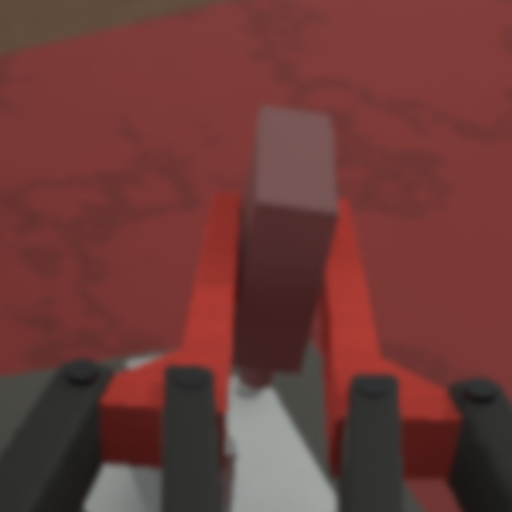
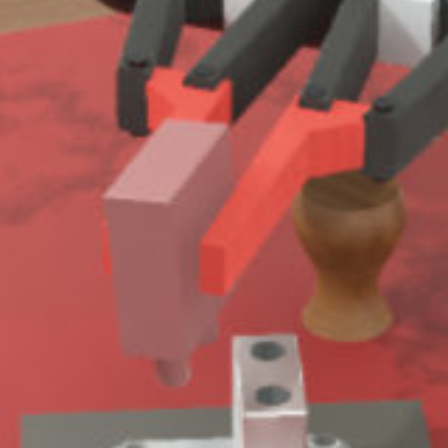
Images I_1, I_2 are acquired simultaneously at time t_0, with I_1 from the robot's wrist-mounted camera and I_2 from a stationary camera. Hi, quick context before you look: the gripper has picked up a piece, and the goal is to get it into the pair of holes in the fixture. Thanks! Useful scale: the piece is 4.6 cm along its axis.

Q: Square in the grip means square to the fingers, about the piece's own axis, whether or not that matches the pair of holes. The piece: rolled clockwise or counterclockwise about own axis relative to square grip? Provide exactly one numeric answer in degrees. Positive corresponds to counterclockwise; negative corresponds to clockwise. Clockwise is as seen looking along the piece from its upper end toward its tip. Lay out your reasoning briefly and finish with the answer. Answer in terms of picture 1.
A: Across its tip, its midline runs from (239, 349) to (272, 353)
Square in the fingers, that would run from (239, 349) to (272, 353)
So it's rolled about 0°
=> 0

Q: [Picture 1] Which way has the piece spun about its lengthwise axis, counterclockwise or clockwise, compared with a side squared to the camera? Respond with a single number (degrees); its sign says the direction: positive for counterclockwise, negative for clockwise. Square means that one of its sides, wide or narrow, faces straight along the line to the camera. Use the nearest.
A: 6

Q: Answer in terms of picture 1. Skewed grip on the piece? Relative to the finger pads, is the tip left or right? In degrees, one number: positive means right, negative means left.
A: -6

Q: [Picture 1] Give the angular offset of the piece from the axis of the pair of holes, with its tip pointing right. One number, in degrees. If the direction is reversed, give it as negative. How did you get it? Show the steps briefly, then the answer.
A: Tip at (255, 351)
30 mm back along its center line: (281, 228)
If it were straight, that would be at (267, 226)
The difference has a component of 14.0 px right
At about 5.49 px/mm, that's 14.0 / 5.49 = 2.6 mm
Its upper end leans asin(2.6 / 30) = 5° that way, so its tip points left
=> -5

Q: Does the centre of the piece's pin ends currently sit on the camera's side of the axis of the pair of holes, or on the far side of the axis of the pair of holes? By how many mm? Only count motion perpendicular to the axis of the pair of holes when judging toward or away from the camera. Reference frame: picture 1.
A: Far side, 9.7 mm

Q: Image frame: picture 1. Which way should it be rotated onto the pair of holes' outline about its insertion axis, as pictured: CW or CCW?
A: CCW

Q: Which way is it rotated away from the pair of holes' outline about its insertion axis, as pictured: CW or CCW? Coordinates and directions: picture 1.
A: CW

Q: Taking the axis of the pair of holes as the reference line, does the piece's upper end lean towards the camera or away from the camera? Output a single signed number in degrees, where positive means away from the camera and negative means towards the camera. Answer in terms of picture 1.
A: 0

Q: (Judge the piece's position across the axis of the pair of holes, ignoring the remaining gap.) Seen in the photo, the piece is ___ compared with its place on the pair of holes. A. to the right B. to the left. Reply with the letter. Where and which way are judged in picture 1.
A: A

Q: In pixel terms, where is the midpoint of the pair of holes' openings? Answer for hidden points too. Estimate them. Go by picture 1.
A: (179, 403)

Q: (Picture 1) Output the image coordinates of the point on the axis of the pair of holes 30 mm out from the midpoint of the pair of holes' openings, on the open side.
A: (184, 281)

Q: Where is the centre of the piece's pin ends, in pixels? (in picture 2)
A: (188, 358)

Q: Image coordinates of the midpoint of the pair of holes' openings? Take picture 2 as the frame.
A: (269, 373)

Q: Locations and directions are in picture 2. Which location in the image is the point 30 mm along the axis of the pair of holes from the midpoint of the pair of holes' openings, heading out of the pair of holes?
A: (270, 248)

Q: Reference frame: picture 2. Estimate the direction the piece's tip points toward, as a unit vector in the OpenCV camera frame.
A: [0.02, 0.86, 0.51]

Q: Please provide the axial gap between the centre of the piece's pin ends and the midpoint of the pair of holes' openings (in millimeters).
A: 6.6 mm

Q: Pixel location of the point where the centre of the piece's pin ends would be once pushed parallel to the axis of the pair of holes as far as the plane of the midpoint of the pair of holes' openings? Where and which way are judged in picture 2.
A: (188, 385)

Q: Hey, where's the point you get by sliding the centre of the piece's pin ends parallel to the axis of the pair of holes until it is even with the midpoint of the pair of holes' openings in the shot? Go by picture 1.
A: (253, 375)
